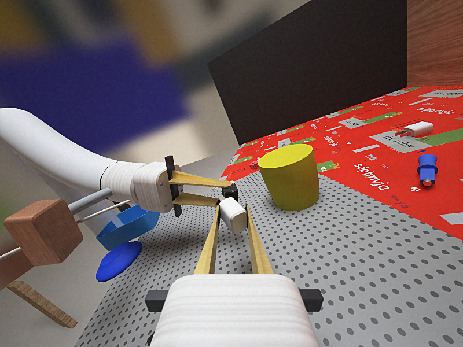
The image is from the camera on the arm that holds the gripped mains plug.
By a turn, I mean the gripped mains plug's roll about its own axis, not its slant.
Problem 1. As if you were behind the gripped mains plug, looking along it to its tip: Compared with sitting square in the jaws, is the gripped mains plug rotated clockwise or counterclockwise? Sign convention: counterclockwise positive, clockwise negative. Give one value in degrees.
+5
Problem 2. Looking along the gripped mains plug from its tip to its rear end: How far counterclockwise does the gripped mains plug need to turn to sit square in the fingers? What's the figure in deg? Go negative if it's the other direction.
+5
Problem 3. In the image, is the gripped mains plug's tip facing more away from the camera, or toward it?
away
